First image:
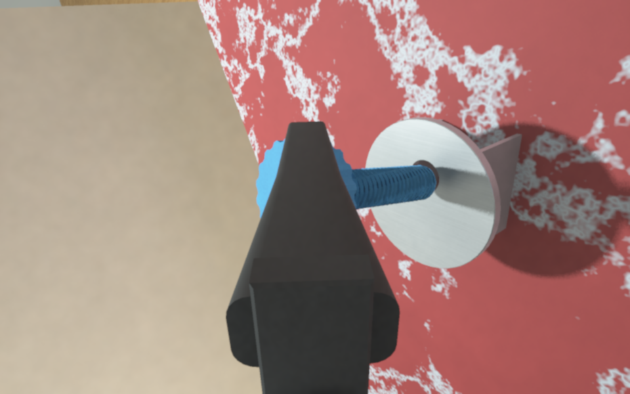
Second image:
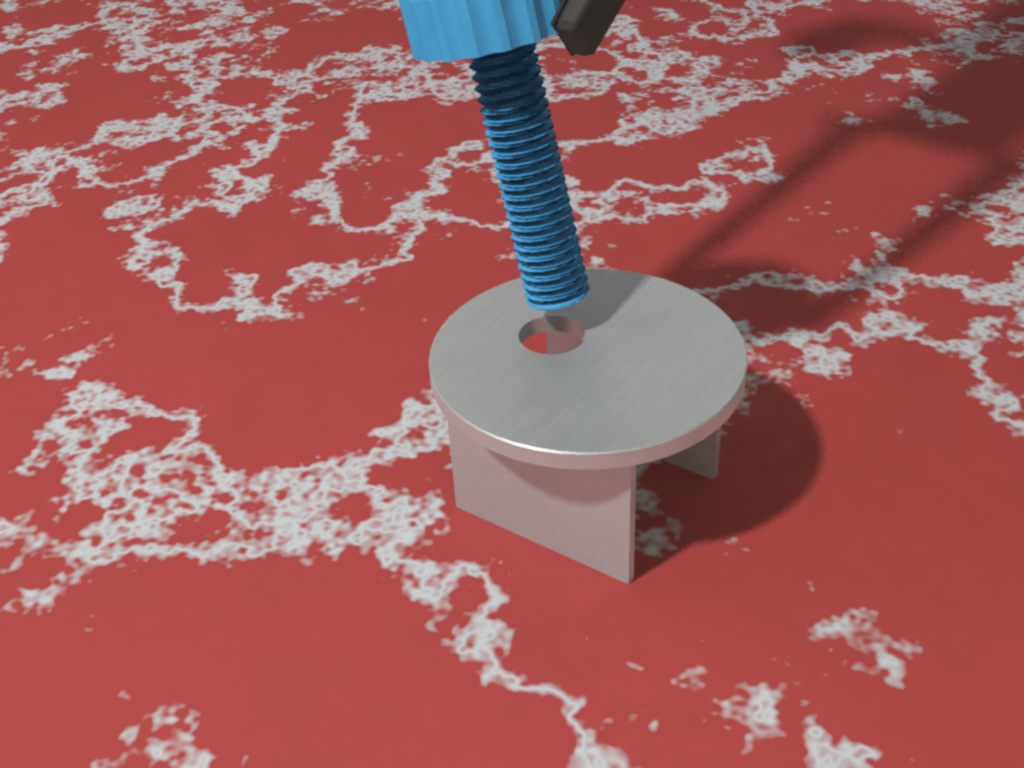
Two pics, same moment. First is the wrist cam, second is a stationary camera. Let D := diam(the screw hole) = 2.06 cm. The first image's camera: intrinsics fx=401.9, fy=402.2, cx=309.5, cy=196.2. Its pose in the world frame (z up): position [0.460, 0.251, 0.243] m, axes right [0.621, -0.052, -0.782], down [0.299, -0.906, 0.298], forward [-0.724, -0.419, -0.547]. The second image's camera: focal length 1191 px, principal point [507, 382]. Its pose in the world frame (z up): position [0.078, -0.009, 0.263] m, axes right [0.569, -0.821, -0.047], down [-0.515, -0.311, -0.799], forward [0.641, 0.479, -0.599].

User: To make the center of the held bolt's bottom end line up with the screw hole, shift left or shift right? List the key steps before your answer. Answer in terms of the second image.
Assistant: Tip at [558, 296], screw hole at [552, 334]
Gap along the axis ≈ 10.2 mm
Pushed straight in, it lands at [559, 324]
Its miss has a component of 7.4 px right
Scale that way ≈ 3.27 px/mm
Offset = 7.4 / 3.27 = 2.3 mm
=> left
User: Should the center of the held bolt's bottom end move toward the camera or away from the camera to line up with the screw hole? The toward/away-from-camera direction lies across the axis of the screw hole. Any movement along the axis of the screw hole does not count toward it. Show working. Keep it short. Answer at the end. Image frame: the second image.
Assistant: The second image: tip at [558, 296], screw hole at [552, 334]
The first image: tip at [421, 182], screw hole at [424, 176]
Let g be the gap along the axis, d the offset away from the second image's camera, and s the offset to the right in the second image
s ≈ 2.3 mm
In the second image it looks 11.4 mm out along the axis: 0.82 g + 0.57 d = 11.4
In the first image it looks 2.7 mm out along the axis: 0.66 g - 0.75 d + 0.01 s = 2.7
Solving: g = 10.2 mm, d = 5.4 mm
=> toward
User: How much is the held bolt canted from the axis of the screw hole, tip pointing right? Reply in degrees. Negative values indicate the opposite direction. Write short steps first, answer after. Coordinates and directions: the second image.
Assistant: Tip at [558, 296]
50 mm back along its center line: [522, 139]
If it were straight, that would be at [554, 145]
The difference has a component of 32.7 px left
At about 3.56 px/mm, that's 32.7 / 3.56 = 9.2 mm
Its rear end leans asin(9.2 / 50) = 11° that way, so its tip points right
=> 11
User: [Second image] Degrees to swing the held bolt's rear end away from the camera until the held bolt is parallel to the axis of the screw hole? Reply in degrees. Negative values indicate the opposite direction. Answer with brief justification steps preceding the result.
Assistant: If it were straight, the held bolt would be seen about 57° from end-on
It's seen about 67° from end-on
Its rear end leans 67 - 57 = 10° away from the camera, so its tip points toward the camera
=> -10
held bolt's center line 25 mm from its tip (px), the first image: [394, 185]
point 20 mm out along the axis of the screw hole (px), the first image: [402, 186]
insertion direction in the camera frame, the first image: [0.78, -0.30, 0.55]
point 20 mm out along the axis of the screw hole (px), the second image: [550, 278]
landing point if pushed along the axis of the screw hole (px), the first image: [432, 177]
